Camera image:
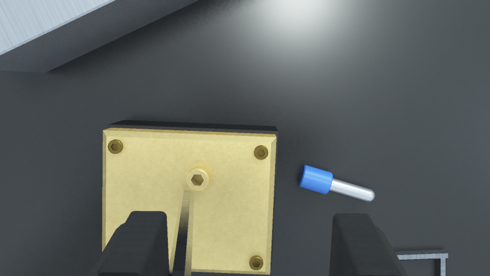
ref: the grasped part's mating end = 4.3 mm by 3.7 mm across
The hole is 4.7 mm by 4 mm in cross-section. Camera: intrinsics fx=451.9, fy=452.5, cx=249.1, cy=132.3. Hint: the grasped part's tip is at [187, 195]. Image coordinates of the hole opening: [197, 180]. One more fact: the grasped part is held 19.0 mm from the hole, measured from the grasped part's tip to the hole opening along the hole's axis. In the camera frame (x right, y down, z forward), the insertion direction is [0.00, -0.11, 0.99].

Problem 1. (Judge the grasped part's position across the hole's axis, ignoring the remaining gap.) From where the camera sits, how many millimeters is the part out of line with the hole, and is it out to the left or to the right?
0.9 mm, to the left

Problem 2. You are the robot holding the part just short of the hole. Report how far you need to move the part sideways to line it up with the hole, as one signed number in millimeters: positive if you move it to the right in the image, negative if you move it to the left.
+0.9 mm

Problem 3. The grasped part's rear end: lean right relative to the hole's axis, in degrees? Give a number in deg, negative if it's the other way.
7

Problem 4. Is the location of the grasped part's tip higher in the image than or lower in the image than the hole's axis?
Lower
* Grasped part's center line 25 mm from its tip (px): [185, 219]
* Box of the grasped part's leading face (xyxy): [180, 189, 193, 201]
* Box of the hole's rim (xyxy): [191, 174, 203, 185]
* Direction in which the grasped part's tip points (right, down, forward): [-0.11, -0.10, 0.99]
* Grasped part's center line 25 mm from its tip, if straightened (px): [173, 219]
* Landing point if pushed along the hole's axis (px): [194, 182]
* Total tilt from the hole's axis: 7°
